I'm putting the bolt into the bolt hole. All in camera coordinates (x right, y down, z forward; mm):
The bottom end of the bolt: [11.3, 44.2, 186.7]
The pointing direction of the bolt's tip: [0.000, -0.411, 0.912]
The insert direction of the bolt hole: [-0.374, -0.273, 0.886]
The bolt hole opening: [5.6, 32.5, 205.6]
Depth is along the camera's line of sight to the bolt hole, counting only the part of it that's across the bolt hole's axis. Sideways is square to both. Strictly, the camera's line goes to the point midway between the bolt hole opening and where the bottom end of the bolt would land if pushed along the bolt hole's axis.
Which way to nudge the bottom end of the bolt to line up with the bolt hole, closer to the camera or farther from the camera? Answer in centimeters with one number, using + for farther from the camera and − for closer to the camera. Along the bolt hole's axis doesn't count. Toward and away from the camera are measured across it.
-0.27

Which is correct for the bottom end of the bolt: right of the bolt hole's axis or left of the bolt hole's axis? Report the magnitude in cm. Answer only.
left, 0.56 cm

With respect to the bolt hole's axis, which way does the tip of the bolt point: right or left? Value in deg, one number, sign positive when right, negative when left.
22
